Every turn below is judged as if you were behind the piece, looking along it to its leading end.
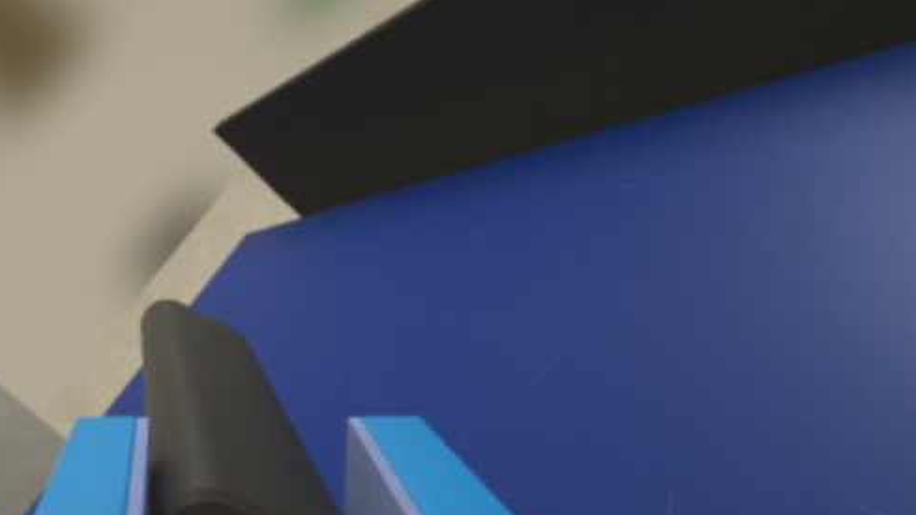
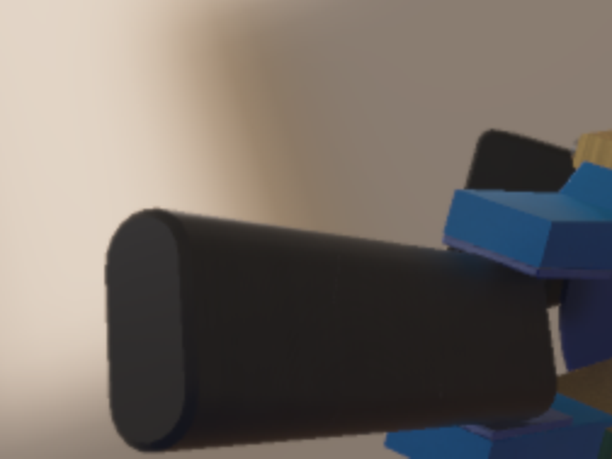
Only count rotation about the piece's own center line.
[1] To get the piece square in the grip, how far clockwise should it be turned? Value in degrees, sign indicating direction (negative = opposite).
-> -27
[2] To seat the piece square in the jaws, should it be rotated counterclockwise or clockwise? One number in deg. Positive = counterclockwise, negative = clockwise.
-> 27
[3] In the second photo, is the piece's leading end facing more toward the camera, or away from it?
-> Toward
